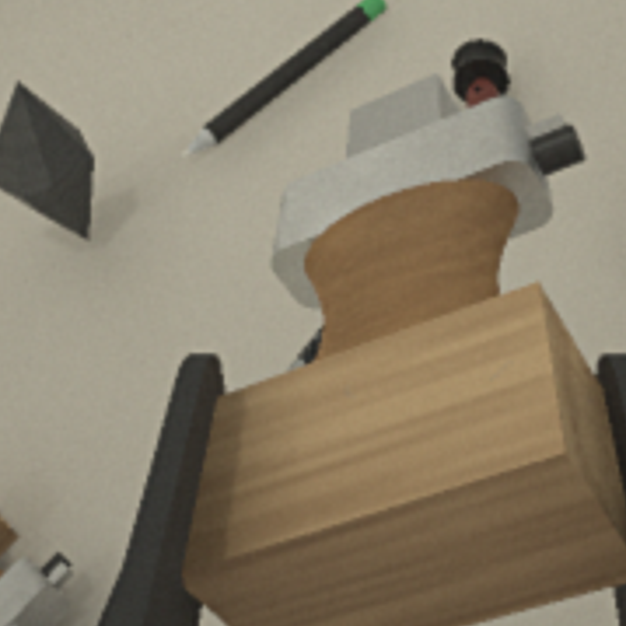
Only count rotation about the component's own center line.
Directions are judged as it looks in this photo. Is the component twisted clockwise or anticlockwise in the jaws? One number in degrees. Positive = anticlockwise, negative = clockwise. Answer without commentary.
26.9

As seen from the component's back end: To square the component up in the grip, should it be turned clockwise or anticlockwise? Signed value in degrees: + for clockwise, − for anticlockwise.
26.9

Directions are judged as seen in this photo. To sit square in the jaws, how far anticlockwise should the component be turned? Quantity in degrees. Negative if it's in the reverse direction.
-26.9
